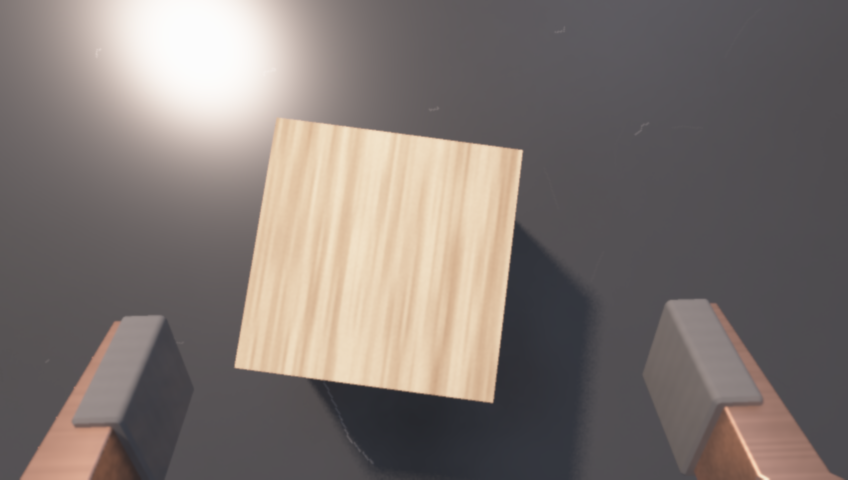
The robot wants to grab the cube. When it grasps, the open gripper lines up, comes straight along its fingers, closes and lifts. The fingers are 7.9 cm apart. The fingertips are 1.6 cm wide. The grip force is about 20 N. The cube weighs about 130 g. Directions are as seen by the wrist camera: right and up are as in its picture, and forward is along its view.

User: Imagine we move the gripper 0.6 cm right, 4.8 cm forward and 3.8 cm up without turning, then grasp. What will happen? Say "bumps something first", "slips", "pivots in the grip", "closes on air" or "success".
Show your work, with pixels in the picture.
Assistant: Open fingertips: (283, 161) and (603, 152)
Their height above the table: 5.8 cm
Way in: a finger hits the cube at (277, 219).
Answer: bumps something first

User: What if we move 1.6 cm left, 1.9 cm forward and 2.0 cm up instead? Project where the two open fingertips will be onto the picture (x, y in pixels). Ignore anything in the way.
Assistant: (135, 232) and (534, 221)

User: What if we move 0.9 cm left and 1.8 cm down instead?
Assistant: (125, 459) and (596, 443)

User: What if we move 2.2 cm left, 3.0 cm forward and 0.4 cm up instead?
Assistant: (138, 311) and (501, 300)
